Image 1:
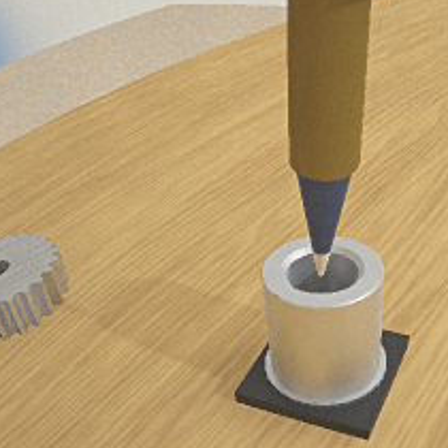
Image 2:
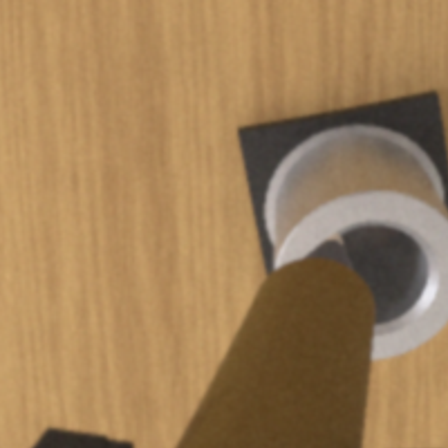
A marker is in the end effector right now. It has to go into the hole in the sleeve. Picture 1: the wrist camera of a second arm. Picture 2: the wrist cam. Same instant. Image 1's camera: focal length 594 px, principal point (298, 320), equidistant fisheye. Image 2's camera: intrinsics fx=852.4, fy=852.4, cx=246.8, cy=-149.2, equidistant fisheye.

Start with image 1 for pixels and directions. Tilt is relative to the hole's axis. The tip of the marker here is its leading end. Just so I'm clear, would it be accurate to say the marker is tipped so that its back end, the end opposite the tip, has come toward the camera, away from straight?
Yes
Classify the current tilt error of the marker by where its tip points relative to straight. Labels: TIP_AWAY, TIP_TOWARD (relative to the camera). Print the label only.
TIP_AWAY
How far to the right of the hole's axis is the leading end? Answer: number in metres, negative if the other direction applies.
-0.0005
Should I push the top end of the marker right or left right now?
Left
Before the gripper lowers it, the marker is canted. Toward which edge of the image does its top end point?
Right
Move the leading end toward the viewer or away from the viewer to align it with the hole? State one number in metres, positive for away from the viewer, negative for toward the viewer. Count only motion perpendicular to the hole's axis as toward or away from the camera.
+0.0142
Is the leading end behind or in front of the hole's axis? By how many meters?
in front, 0.0142 m
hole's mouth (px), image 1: (322, 267)
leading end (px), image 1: (320, 274)
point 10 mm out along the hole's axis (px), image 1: (321, 237)
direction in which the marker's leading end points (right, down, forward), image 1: [0.00, 0.64, 0.77]
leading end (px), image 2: (335, 237)
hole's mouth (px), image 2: (372, 280)
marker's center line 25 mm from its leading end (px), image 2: (321, 287)
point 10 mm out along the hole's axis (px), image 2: (378, 305)
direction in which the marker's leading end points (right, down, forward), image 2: [0.17, 0.17, 0.97]
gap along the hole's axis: 0.0081 m
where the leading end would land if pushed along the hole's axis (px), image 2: (332, 219)
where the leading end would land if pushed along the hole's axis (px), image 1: (321, 299)
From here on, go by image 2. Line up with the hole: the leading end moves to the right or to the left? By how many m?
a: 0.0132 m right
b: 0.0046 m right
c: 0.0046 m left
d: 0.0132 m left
b
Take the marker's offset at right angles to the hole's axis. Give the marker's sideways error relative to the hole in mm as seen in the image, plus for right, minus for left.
-4.6 mm
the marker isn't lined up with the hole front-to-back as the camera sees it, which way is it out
forward, toward the camera
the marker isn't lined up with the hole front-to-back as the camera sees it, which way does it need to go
back, away from the camera
